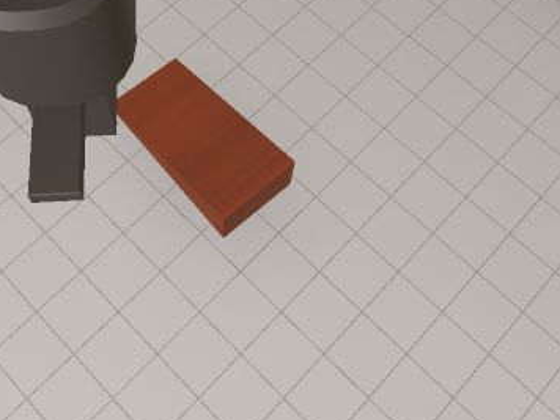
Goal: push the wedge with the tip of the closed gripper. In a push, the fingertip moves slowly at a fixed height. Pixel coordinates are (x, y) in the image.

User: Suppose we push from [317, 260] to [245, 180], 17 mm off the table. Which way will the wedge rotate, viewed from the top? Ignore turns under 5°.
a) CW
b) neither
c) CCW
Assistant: b
